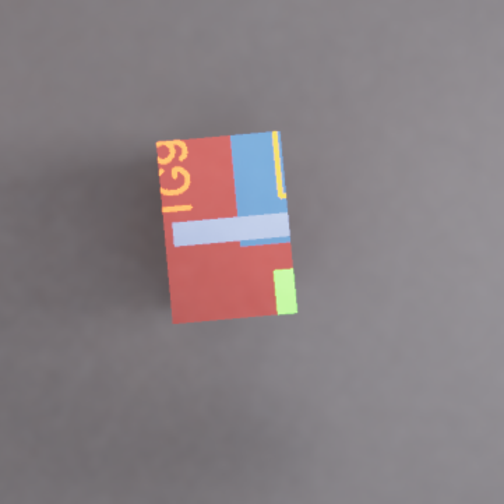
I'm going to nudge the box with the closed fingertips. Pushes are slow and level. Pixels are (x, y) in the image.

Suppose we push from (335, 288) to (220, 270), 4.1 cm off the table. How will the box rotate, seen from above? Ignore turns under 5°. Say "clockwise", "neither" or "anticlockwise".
clockwise

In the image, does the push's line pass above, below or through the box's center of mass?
Below it

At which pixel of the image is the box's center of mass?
(223, 227)

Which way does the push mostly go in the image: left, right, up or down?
left
